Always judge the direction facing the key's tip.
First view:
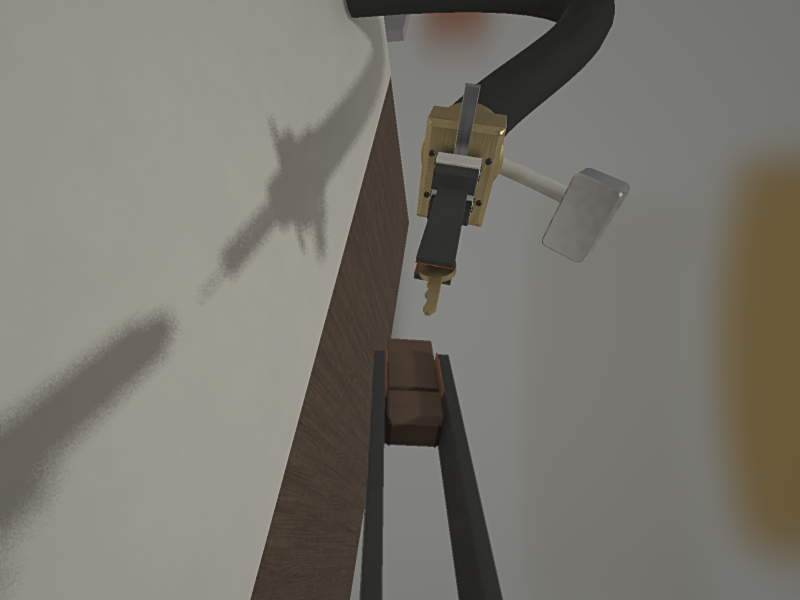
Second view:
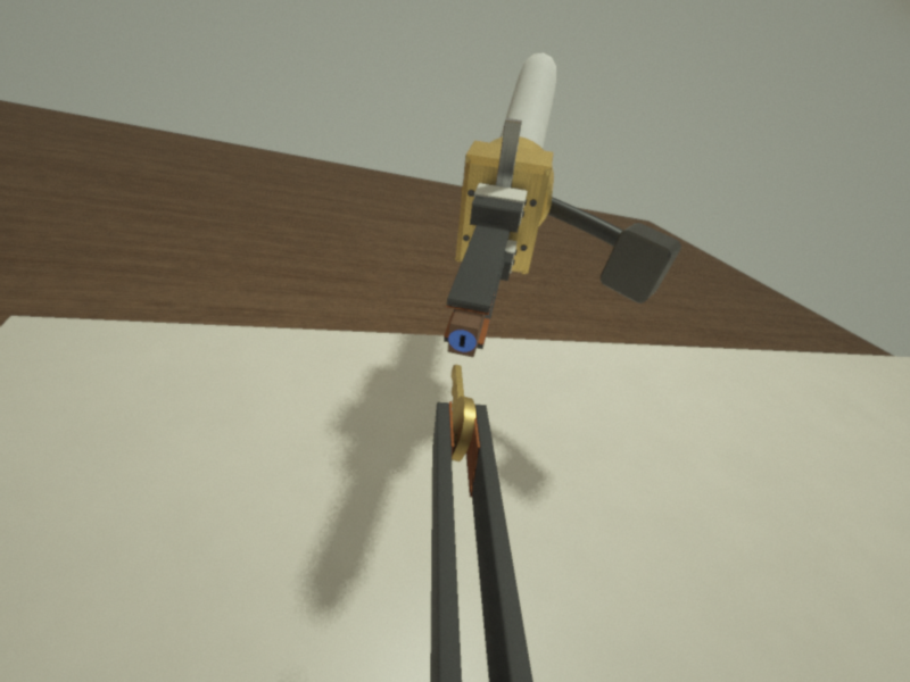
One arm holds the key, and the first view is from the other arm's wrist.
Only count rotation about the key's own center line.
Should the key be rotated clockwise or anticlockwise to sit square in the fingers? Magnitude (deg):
12° clockwise

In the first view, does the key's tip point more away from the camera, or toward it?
toward

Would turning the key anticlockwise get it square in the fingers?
no
